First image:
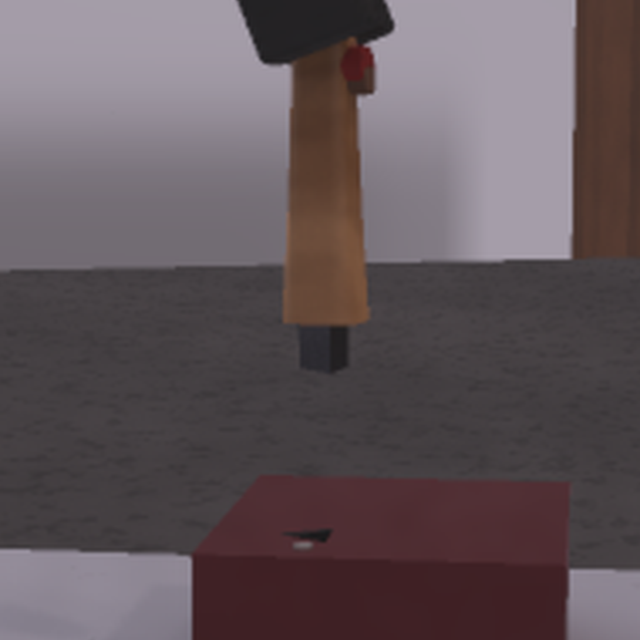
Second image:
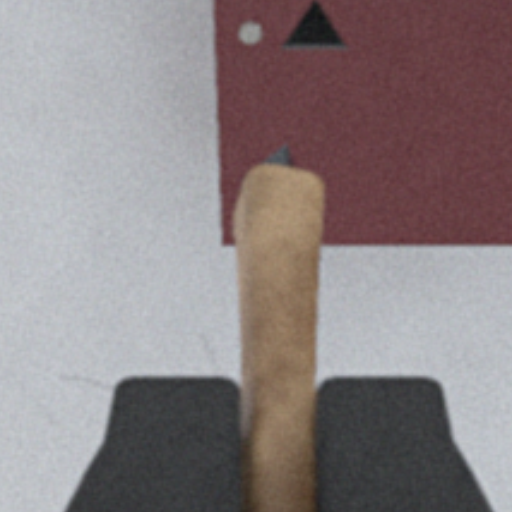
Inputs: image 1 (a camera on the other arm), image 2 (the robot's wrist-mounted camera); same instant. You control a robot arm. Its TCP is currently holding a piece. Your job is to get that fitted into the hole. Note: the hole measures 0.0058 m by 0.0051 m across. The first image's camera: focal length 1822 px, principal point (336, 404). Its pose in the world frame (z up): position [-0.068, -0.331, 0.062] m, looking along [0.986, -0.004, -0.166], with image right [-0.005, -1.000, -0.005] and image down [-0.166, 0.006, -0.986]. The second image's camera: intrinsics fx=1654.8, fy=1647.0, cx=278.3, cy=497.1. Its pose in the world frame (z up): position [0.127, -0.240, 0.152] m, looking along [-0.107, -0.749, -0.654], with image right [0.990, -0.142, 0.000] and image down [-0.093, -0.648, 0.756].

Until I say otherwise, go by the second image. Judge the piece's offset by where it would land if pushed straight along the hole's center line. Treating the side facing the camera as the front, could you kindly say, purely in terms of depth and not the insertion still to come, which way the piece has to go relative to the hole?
Toward the front

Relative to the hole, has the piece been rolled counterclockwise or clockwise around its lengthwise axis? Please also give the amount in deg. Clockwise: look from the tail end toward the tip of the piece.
Clockwise, 14 deg

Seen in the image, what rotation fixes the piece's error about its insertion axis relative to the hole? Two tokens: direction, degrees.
anticlockwise 14
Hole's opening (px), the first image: (312, 534)
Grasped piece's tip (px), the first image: (325, 369)
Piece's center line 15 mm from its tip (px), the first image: (324, 220)
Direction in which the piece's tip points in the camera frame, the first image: [0.01, 0.99, 0.17]
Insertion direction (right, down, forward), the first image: [0.01, 0.99, 0.17]
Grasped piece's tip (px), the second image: (278, 167)
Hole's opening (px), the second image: (314, 31)
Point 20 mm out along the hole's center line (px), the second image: (318, 163)
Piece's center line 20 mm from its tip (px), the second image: (278, 323)
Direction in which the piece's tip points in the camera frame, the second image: [0.00, -0.76, 0.65]
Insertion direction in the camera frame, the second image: [0.00, -0.76, 0.65]
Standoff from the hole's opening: 18.0 mm
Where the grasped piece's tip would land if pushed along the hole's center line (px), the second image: (278, 50)
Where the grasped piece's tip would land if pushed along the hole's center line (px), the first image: (327, 543)
